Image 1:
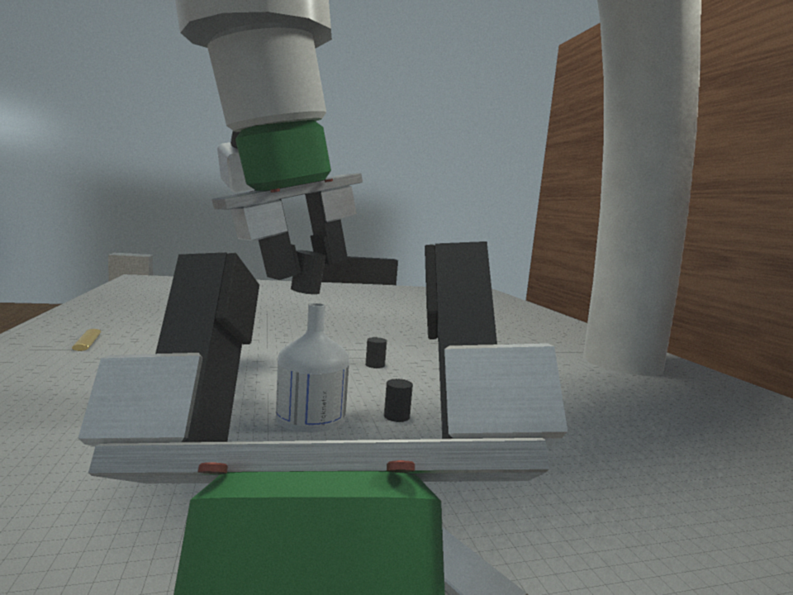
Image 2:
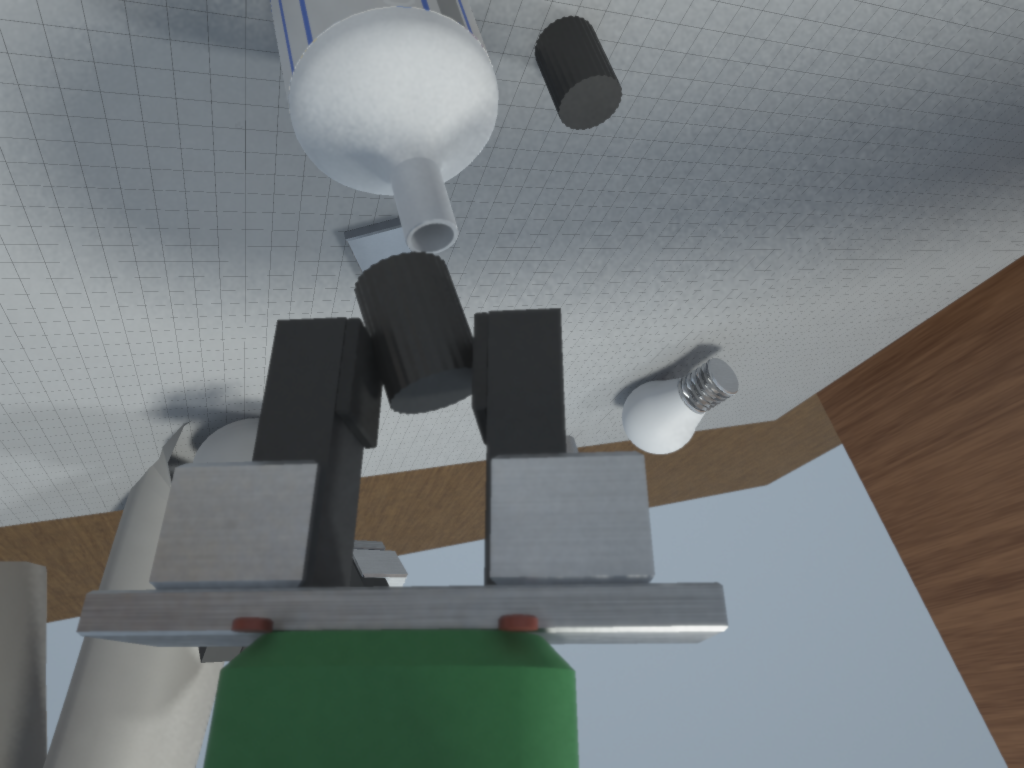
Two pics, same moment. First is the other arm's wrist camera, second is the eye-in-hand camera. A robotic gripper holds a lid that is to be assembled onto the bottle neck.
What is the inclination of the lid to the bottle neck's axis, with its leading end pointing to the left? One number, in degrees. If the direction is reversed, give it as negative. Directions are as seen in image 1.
6
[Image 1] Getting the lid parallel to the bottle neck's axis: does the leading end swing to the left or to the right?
right
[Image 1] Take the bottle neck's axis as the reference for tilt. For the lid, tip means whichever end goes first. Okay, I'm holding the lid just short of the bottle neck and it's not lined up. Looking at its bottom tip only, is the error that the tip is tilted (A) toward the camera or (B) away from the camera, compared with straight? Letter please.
B
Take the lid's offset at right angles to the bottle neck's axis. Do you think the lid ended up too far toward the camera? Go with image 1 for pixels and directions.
Yes
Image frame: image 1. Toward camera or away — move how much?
2.3 mm away from the camera.
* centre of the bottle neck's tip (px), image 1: [316, 304]
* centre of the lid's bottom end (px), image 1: [305, 290]
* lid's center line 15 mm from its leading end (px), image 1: [309, 266]
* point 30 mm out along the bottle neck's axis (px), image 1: [319, 256]
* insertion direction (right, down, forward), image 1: [-0.08, 0.98, 0.17]
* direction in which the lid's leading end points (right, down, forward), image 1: [-0.19, 0.96, 0.19]
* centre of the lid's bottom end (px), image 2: [401, 280]
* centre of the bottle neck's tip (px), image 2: [432, 238]
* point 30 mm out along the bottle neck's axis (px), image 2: [468, 371]
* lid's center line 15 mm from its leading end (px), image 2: [424, 349]
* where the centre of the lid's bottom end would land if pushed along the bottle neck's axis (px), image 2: [392, 242]
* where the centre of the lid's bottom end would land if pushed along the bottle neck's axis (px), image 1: [304, 304]
